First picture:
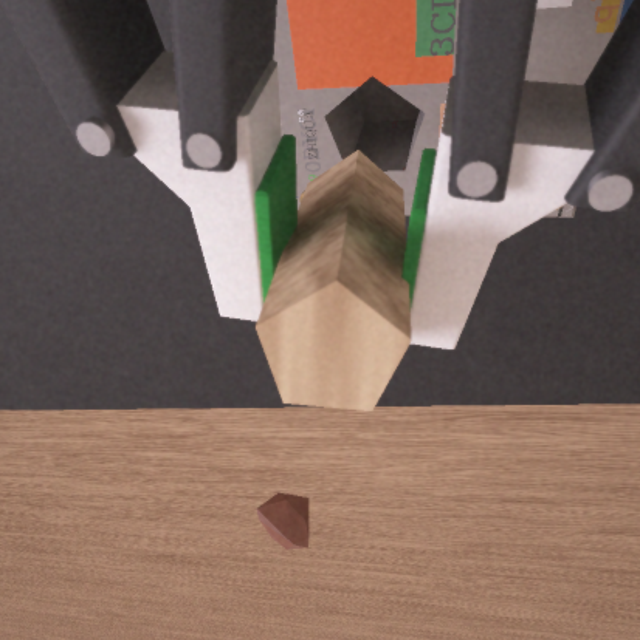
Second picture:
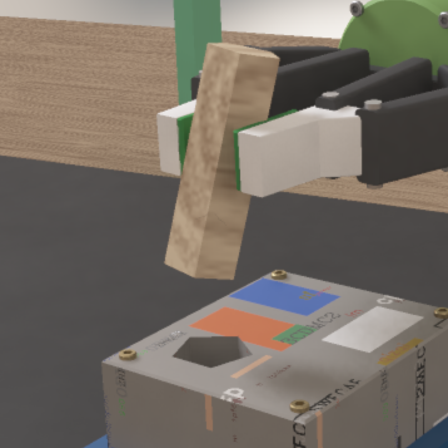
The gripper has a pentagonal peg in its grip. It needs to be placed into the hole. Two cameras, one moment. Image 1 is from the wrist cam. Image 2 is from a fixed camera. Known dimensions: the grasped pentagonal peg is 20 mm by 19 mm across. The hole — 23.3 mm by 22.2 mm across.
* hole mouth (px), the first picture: x=374, y=131
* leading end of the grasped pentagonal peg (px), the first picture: x=354, y=201
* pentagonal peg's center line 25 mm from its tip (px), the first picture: x=347, y=246
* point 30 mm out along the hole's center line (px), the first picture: x=352, y=199
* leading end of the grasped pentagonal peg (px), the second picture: x=200, y=268
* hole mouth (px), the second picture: x=212, y=350
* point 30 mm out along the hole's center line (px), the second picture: x=208, y=252
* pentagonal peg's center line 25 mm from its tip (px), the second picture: x=218, y=183
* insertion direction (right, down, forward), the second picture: [0.05, 0.93, 0.35]
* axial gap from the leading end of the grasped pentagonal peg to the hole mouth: 26 mm
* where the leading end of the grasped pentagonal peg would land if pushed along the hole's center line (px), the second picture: x=204, y=353
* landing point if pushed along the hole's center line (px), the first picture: x=372, y=143

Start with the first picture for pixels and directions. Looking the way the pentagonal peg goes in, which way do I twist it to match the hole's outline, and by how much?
Counterclockwise, 7.1°

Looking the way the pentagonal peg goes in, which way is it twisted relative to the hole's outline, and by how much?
Clockwise, 7.1°

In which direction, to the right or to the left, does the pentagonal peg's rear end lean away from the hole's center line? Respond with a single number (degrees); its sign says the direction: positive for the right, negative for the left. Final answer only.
2.8

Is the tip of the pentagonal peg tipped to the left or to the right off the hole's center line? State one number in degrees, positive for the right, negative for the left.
-2.8

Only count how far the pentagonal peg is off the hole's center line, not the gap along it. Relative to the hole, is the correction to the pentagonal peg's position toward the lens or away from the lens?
Toward the lens

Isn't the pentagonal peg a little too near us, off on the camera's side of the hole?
No

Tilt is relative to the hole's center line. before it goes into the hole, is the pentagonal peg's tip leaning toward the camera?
no

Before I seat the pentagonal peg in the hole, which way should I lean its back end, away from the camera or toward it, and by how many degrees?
Away from the camera, by 14.5 degrees.
